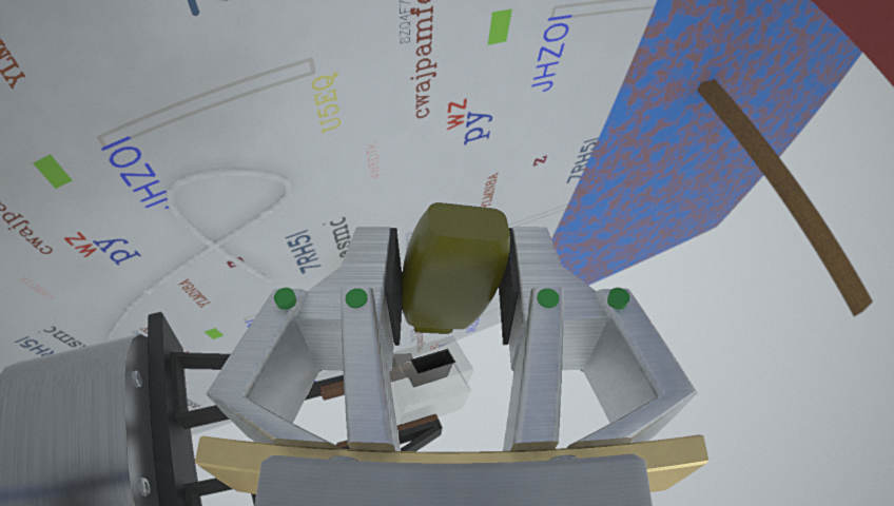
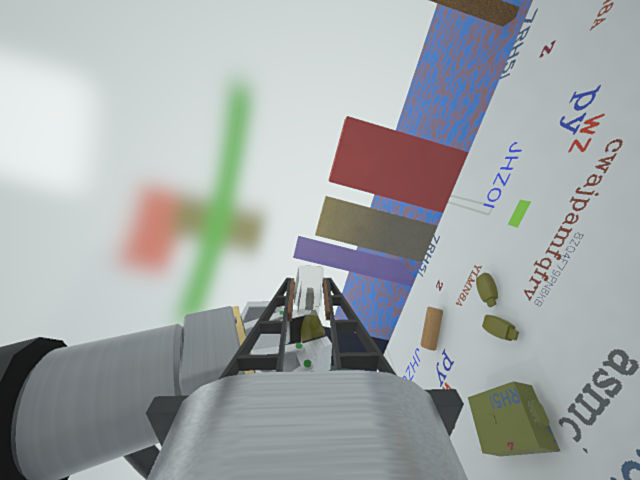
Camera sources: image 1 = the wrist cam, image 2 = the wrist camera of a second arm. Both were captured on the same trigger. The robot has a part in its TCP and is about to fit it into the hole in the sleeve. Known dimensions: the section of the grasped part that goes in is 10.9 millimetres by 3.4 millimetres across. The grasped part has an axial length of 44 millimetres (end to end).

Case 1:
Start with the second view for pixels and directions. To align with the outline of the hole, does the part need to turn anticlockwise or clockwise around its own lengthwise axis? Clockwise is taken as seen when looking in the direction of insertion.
anticlockwise
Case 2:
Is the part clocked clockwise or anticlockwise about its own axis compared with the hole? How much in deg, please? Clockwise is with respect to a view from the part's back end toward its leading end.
clockwise, 23°
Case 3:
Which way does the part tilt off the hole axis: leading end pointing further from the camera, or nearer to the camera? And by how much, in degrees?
further, 4°
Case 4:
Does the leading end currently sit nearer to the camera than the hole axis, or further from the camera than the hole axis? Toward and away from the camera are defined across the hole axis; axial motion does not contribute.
nearer
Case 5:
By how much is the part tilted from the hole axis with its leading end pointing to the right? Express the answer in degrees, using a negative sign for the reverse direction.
+6
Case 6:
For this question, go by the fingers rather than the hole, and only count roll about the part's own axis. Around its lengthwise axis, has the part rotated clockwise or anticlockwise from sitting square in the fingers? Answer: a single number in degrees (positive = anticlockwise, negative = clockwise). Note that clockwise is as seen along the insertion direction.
+4
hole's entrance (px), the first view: x=433, y=361
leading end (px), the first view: x=431, y=329
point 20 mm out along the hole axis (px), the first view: x=448, y=318
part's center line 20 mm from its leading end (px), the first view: x=446, y=287
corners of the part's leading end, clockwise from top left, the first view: x=415, y=323, x=447, y=325, x=448, y=334, x=415, y=332
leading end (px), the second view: x=315, y=314
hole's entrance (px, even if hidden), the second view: x=309, y=302
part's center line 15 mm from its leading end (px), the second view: x=313, y=328
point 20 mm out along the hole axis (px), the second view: x=310, y=321
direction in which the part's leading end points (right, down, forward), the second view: [0.11, -0.85, -0.52]
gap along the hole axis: 1.08 cm
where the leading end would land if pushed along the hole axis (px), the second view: x=315, y=304
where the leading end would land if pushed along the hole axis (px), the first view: x=424, y=351
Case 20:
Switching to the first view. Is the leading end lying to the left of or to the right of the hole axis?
left
